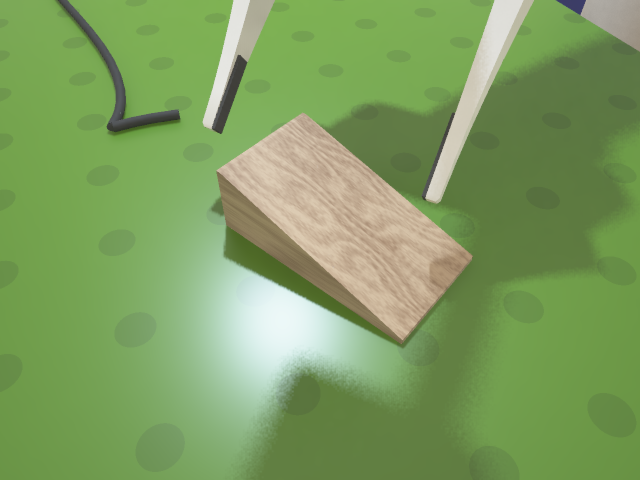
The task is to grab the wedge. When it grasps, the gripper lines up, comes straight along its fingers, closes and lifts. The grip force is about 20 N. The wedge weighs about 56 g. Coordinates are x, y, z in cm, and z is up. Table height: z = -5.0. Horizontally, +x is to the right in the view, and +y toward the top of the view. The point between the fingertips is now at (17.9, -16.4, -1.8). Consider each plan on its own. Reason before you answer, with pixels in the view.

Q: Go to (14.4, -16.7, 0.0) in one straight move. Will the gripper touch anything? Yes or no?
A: Path of the gripper's tip: (313, 163) to (223, 130)
Height above the table: 3.2 cm to 5.0 cm
Nothing is in the way.
Answer: No

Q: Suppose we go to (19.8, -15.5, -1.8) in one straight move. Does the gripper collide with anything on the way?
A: Path of the gripper's tip: (313, 163) to (359, 148)
Height above the table: 3.2 cm to 3.2 cm
Nothing is in the way.
Answer: No.
